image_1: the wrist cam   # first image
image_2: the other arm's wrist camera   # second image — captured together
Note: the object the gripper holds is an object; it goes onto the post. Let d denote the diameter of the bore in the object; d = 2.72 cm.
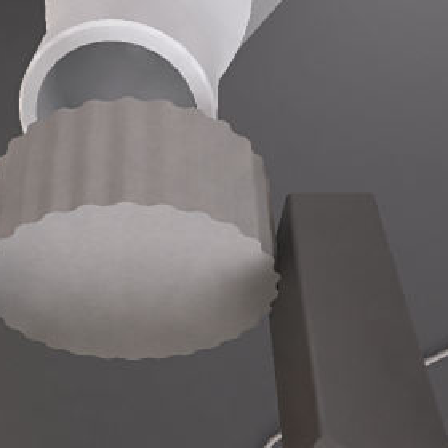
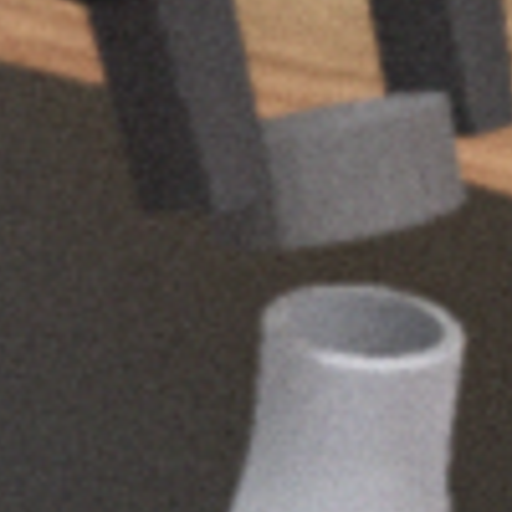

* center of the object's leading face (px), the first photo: [131, 199]
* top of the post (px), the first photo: [116, 121]
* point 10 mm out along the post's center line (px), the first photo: [106, 159]
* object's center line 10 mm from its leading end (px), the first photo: [130, 270]
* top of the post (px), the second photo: [364, 323]
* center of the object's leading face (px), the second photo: [340, 219]
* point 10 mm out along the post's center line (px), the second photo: [371, 252]
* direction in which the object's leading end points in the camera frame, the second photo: [0.21, 0.93, 0.30]
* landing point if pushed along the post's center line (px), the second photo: [330, 320]
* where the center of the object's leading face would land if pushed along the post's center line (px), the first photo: [142, 141]

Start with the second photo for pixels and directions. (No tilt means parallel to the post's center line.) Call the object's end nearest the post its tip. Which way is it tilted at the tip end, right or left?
right

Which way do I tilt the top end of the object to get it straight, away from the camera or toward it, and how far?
Toward the camera, 10 degrees

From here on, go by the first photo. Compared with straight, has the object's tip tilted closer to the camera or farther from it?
Closer to the camera.

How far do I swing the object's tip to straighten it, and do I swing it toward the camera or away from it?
17°, away from the camera
